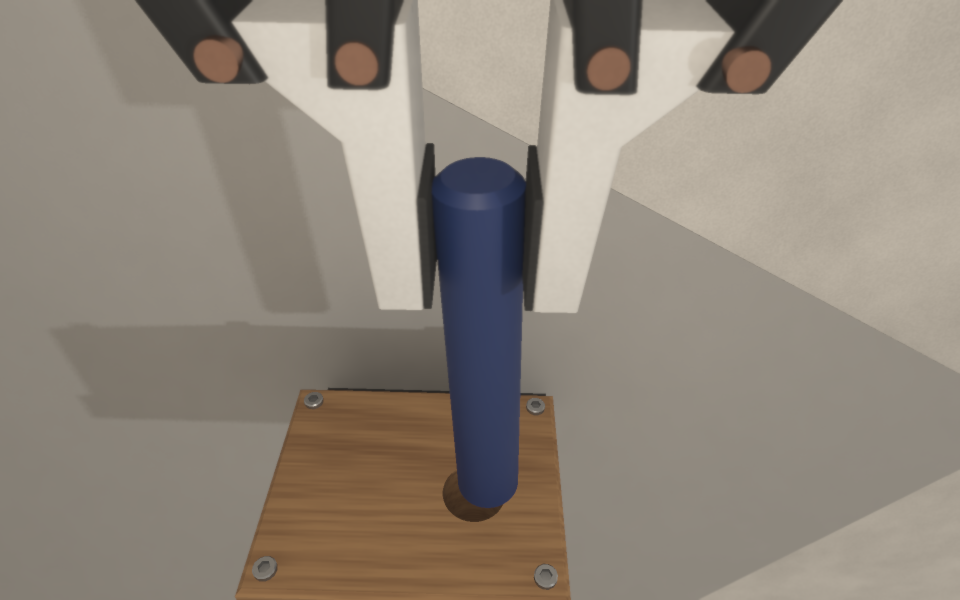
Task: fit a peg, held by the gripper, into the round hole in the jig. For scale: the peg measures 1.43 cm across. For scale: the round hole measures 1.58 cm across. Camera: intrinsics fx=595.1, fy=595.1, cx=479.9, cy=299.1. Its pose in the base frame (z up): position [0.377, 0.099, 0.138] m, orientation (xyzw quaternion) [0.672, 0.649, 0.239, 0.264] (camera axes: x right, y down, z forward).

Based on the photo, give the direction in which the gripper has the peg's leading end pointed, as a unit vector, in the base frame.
[1.00, -0.02, 0.01]
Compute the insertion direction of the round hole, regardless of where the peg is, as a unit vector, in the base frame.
[1.00, -0.06, 0.00]
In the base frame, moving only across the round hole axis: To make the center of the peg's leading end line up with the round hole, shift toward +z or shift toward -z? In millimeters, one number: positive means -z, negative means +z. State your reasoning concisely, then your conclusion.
Move to the right ≈ -3.4 mm, along [0.06, 1.00, 0.01]
Move away from the viewer ≈ 2.2 mm, along [0.00, 0.01, -1.00]
z: -3.4 × 0.01 + 2.2 × -1.0 = -2.2 mm
Answer: 2.2
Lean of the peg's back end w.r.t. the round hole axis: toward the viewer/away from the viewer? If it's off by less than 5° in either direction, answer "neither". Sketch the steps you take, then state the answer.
If it were straight, the peg would be seen about 31° from end-on
It's seen about 32° from end-on
Its back end leans 32 - 31 = 1° away from the viewer, so its leading end points toward the viewer
Answer: neither
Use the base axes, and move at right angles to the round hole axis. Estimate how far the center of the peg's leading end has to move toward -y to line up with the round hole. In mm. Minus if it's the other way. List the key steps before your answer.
Move to the right ≈ -3.4 mm, along [0.06, 1.00, 0.01]
Move away from the viewer ≈ 2.2 mm, along [0.00, 0.01, -1.00]
y: -3.4 × 1.0 + 2.2 × 0.01 = -3.4 mm
Answer: 3.4
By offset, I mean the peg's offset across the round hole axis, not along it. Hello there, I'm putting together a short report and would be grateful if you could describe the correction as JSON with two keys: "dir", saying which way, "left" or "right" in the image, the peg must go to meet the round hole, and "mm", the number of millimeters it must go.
{"dir": "left", "mm": 3.4}
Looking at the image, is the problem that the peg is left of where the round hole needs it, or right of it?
It's right of it.
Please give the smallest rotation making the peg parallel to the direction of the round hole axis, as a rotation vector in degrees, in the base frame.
[0, 1, -2]
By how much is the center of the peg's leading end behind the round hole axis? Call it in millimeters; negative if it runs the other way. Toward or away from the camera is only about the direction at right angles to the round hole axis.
-2.2
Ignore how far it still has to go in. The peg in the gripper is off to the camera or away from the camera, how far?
To the camera, 2.2 mm.
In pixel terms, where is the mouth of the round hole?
(474,492)
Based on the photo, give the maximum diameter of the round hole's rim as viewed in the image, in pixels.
63 px
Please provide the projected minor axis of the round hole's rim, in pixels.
57 px
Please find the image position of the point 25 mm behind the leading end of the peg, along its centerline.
(485,419)
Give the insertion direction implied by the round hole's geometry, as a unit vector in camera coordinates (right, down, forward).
[-0.02, 0.75, 0.67]
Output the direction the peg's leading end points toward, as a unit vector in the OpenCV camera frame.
[0.03, 0.75, 0.66]
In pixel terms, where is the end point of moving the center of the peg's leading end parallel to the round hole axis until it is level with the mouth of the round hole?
(487,500)
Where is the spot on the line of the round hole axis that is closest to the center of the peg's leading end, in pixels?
(474,475)
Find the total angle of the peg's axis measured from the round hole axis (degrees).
3°
